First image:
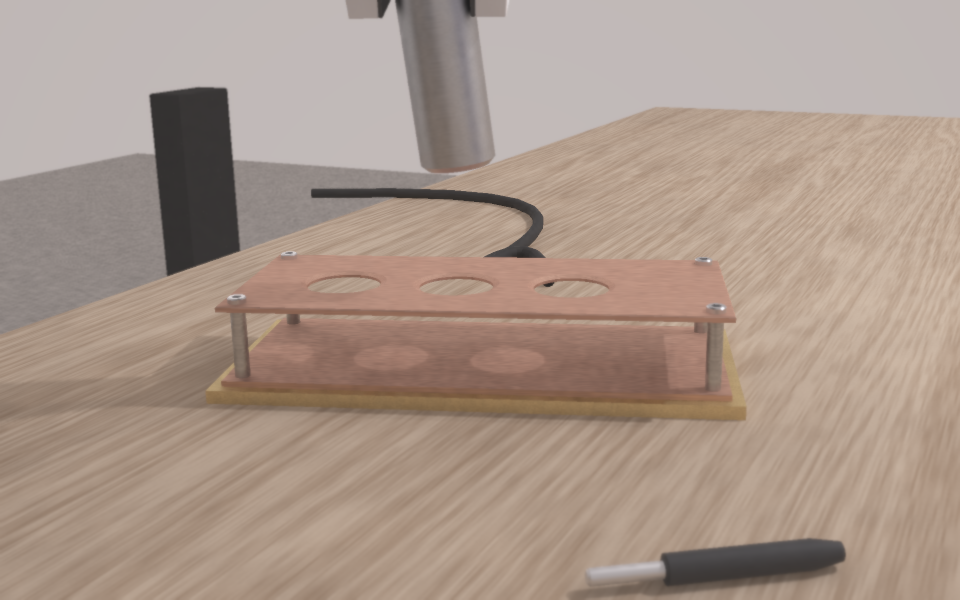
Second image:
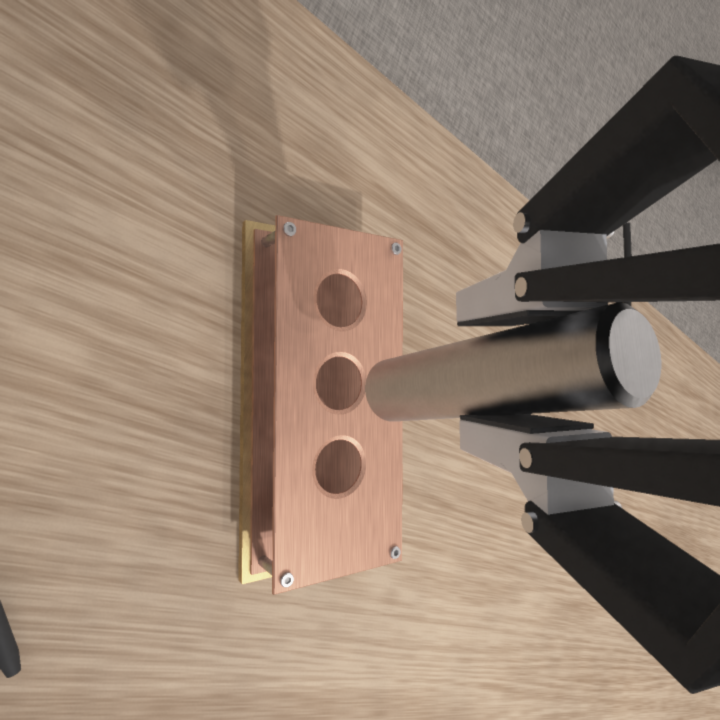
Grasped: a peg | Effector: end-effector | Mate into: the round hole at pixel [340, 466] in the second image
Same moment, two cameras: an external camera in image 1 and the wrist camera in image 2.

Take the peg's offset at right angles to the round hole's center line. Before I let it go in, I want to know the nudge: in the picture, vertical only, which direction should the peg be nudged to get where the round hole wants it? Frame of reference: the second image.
Down

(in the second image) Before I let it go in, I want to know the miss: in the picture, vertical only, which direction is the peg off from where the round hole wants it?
Up

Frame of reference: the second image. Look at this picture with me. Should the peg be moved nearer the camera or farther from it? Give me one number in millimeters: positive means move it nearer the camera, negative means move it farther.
-9.7 mm

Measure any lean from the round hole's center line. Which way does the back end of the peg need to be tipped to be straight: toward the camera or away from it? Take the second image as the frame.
The back end needs to be tipped away from the camera.

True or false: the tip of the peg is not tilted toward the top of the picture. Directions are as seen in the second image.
True

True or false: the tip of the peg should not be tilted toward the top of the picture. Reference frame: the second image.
False
